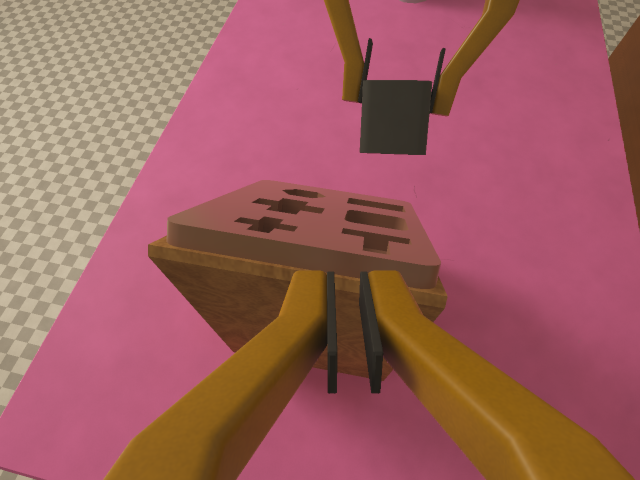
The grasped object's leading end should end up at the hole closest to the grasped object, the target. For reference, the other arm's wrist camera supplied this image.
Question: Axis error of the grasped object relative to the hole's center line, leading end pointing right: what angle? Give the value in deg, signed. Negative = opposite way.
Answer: 6

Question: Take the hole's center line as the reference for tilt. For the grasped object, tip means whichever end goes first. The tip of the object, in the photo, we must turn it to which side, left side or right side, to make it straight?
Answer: left

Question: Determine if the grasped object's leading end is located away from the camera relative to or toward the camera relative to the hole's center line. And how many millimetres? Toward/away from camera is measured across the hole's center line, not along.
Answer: Can't tell exactly from this view: probably between 4 mm toward and 9 mm away. A closer look or another angle would help.

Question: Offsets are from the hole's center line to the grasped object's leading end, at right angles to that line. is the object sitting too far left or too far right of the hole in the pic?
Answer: too far right

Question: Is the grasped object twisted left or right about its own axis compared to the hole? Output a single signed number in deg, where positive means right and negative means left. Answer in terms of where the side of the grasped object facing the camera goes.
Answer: -3
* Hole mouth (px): (376, 219)
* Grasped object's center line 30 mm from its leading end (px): (396, 97)
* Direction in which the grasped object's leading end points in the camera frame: [-0.03, 0.97, 0.24]
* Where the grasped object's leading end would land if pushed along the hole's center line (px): (380, 220)
